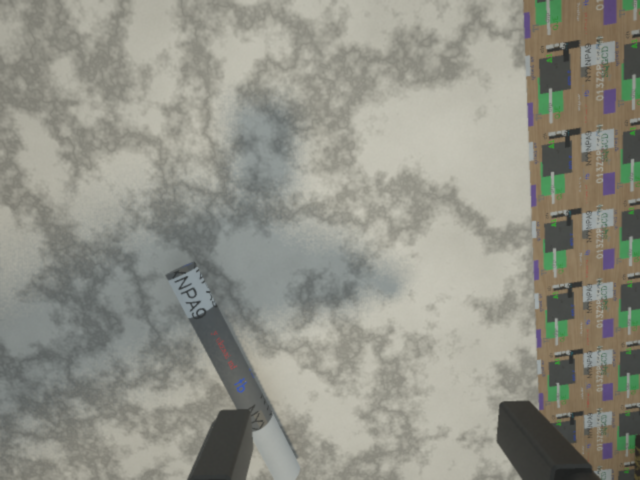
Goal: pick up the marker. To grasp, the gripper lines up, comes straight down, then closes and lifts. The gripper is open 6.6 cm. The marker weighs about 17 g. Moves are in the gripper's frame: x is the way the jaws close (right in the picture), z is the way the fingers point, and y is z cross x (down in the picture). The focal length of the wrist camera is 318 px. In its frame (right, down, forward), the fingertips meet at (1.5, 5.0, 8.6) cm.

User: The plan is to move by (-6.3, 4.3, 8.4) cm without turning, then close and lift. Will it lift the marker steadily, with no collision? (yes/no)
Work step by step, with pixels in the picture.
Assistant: Open fingertips: (175, 384) and (294, 380)
Their height above the table: 1.3 cm
Way in: clear.
The fingers overlap it by 0.3 cm from their tips.
They meet a corner or a slope.
That's too steep for friction to hold.
Answer: no

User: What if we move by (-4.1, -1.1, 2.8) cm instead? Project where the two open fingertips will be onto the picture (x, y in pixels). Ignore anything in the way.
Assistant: (149, 344) and (337, 338)

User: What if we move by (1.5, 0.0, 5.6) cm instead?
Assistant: (311, 330) and (459, 326)
